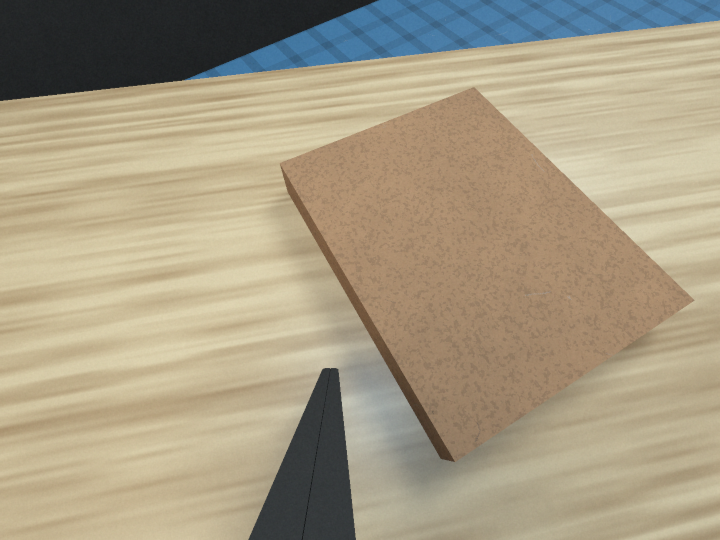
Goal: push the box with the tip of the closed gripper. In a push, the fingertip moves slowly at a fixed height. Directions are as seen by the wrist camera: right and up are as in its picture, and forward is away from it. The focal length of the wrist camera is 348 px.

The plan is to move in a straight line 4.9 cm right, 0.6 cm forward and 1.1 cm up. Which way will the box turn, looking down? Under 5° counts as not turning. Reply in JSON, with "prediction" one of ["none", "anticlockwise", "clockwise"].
{"prediction": "anticlockwise"}

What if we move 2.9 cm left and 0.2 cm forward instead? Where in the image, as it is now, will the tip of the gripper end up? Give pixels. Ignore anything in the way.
(255, 371)

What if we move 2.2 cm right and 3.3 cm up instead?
(388, 284)
